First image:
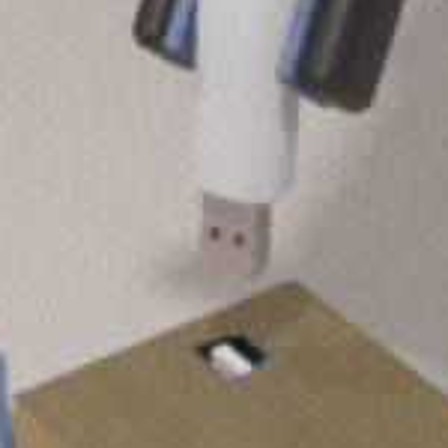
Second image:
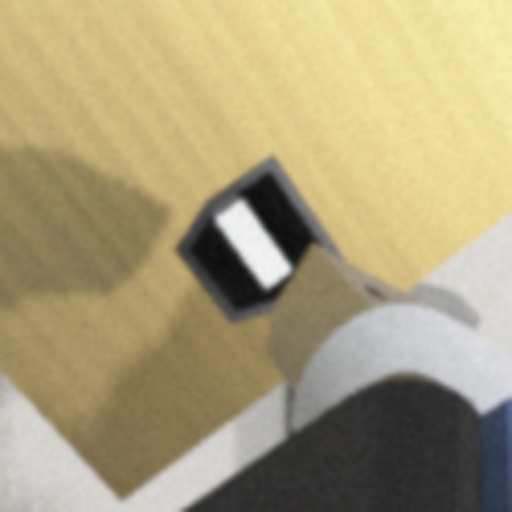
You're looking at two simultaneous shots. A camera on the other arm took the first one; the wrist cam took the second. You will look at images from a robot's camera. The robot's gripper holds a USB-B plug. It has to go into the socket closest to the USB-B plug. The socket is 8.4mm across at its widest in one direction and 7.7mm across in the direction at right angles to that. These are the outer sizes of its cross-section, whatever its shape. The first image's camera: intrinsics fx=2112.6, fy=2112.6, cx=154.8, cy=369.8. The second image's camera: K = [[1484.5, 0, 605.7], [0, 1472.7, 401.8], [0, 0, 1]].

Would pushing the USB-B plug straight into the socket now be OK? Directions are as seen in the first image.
No. Swing the USB-B plug's tail end 3.8° toward the viewer, pivoting on its leading end. Roll it 25.1° clockwise, as seen from its tail end. Then guide it straight in.
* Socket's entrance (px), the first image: [232, 354]
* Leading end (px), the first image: [238, 262]
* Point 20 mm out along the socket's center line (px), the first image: [238, 233]
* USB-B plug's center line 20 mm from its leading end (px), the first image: [245, 127]
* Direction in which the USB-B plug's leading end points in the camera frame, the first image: [-0.02, 0.83, 0.55]
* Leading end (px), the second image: [333, 319]
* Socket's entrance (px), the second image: [257, 248]
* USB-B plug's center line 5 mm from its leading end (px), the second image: [361, 352]
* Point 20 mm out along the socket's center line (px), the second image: [360, 344]
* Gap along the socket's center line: 15.5 mm
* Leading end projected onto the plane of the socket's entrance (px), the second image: [256, 247]
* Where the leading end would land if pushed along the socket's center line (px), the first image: [233, 354]
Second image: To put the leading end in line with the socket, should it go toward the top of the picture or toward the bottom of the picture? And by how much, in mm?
0.0 mm
